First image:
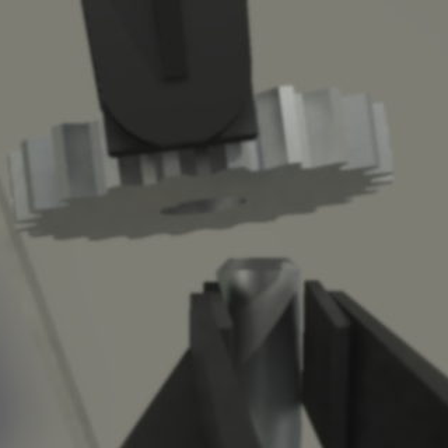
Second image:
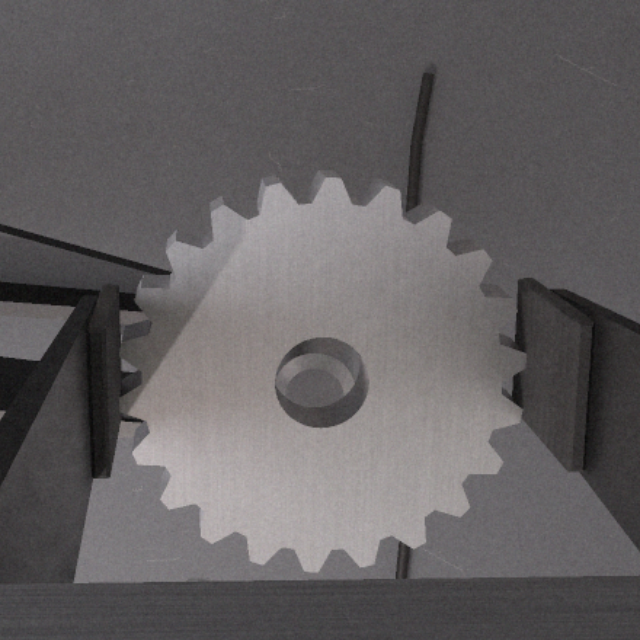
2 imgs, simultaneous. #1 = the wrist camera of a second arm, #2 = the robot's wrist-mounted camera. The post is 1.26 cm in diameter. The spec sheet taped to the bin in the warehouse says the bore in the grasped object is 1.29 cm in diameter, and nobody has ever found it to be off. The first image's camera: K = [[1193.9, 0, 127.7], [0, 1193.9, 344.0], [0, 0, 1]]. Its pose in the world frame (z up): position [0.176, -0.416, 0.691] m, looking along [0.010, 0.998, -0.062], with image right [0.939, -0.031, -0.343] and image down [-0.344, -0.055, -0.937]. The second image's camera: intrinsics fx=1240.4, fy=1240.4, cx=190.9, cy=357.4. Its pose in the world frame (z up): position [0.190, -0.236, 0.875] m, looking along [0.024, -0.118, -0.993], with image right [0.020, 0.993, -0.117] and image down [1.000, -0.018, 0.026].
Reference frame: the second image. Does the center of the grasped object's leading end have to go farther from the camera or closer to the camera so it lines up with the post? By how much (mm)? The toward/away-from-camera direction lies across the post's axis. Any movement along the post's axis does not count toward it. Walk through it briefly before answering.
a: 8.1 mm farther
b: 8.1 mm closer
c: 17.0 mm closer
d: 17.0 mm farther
The second image: leading end at (315, 364), post at (314, 395)
The first image: leading end at (202, 206), post at (258, 258)
Let g be the gap along the axis, d the offset away from the second image's camera, and s the offset to the right in the second image
s ≈ 0.0 mm
In the second image it looks -4.5 mm out along the axis: 0.38 g + 0.92 d = -4.5
In the first image it looks 7.8 mm out along the axis: 1.0 g - 0.01 s = 7.8
Solving: g = 7.8 mm, d = -8.1 mm
Answer: a
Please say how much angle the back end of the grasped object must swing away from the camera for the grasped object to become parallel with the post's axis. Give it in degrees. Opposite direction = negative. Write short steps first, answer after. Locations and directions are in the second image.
Leading end at (315, 364)
10 mm back along its center line: (322, 383)
If it were straight, that would be at (314, 390)
The difference has a component of 7.3 px closer to the camera
At about 6.77 px/mm, that's 7.3 / 6.77 = 1.1 mm
Its back end leans asin(1.1 / 10) = 6° that way, so its leading end points farther from the camera
Answer: +6
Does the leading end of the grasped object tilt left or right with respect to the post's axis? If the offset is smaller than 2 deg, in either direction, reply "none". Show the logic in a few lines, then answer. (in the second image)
Leading end at (315, 364)
10 mm back along its center line: (322, 383)
If it were straight, that would be at (314, 390)
The difference has a component of 7.5 px right
At about 7.33 px/mm, that's 7.5 / 7.33 = 1.0 mm
Its back end leans asin(1.0 / 10) = 6° that way, so its leading end points left
Answer: left
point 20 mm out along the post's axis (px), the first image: (256, 122)
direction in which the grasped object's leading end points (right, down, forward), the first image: [0.12, 0.99, -0.05]
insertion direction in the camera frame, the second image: [0.10, -0.35, 0.93]
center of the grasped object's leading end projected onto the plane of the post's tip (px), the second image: (315, 346)
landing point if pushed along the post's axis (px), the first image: (203, 259)
